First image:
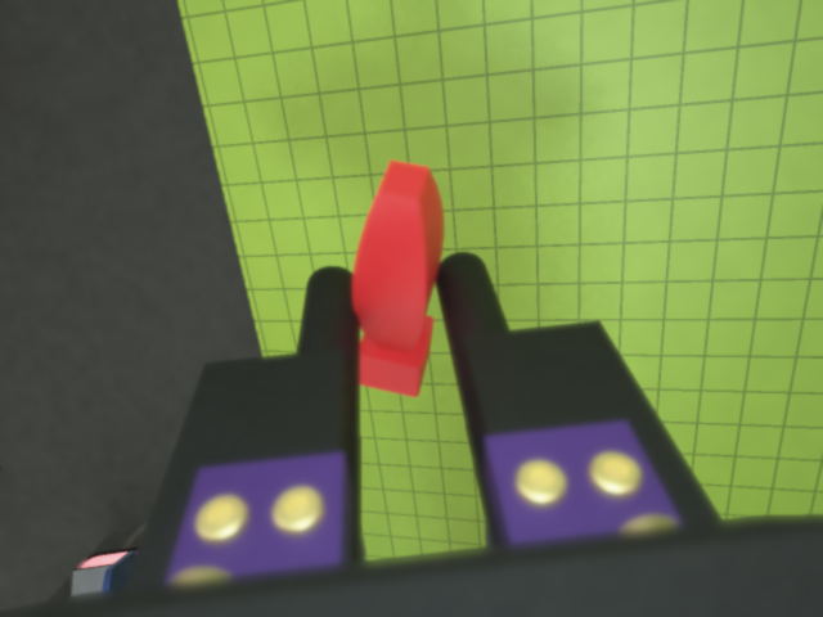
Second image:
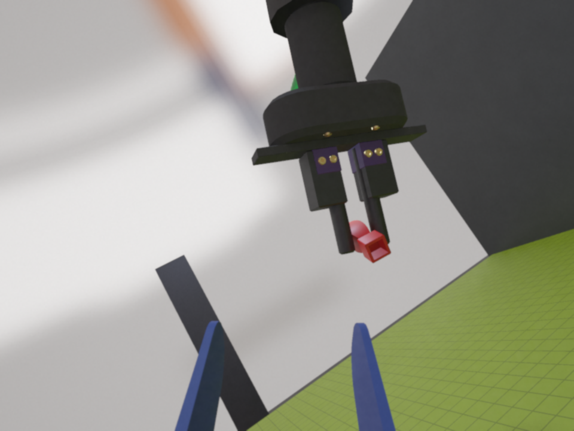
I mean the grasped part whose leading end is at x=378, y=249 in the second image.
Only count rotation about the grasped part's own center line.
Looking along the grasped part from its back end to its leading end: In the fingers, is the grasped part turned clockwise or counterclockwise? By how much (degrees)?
Clockwise, 19 degrees
